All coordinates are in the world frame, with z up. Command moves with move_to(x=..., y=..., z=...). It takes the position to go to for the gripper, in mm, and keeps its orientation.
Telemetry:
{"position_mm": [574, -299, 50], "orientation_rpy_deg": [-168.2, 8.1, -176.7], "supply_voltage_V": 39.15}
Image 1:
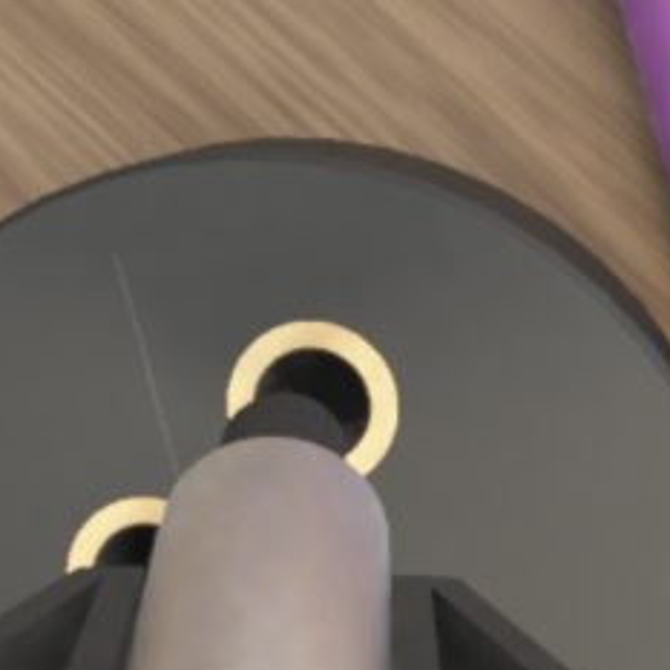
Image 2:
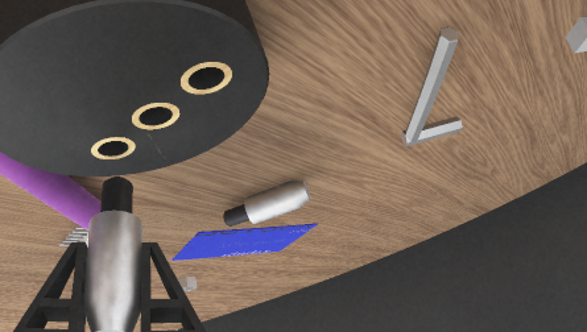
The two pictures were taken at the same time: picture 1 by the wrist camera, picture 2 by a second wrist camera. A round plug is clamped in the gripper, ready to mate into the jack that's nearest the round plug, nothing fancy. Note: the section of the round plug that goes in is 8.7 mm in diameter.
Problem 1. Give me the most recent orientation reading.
[-168.2, 8.1, -176.7]
